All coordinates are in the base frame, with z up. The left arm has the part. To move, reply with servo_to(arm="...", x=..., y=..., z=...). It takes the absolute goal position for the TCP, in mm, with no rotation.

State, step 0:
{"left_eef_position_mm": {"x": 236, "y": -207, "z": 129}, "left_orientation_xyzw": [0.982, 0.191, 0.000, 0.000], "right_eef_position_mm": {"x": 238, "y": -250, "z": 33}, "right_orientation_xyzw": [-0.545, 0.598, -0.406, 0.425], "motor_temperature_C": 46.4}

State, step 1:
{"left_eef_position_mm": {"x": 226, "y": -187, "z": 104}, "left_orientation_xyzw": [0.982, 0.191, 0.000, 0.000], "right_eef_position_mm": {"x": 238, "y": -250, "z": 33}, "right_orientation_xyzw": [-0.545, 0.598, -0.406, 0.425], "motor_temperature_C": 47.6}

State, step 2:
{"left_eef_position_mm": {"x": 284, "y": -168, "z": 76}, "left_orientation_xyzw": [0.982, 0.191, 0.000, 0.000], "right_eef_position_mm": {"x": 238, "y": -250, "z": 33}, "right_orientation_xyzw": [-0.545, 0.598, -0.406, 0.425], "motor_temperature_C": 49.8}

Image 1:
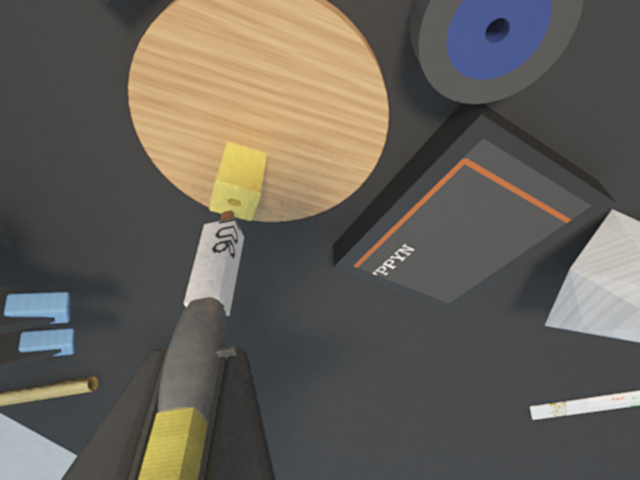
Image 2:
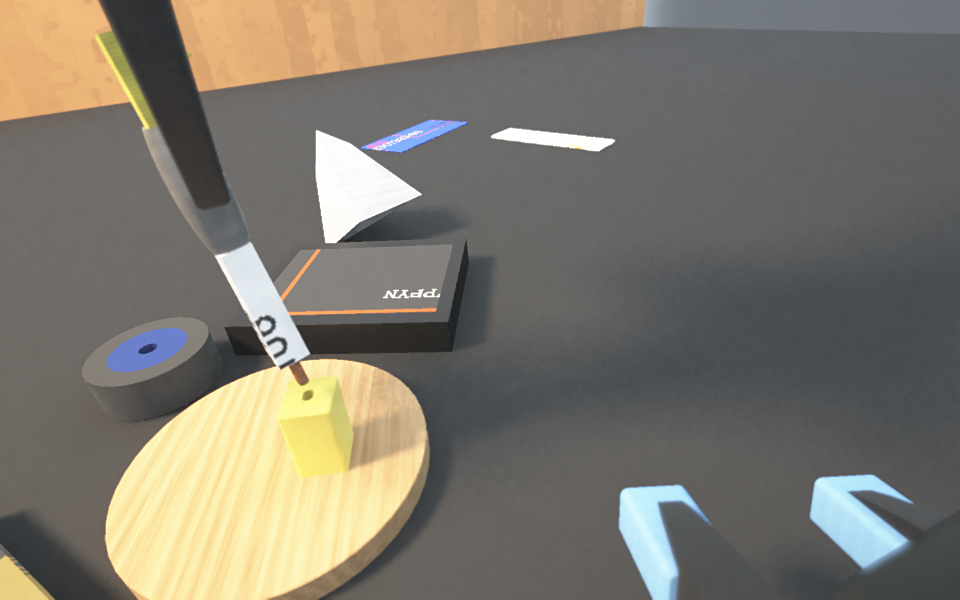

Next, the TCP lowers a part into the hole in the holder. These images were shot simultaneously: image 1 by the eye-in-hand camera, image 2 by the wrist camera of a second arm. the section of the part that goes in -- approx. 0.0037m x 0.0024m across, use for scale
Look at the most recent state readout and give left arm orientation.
[0.982, 0.191, 0.000, 0.000]
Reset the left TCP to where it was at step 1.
servo_to(arm="left", x=226, y=-187, z=104)
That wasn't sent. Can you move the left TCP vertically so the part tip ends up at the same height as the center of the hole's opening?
servo_to(arm="left", x=284, y=-168, z=71)
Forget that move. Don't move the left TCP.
servo_to(arm="left", x=284, y=-168, z=76)
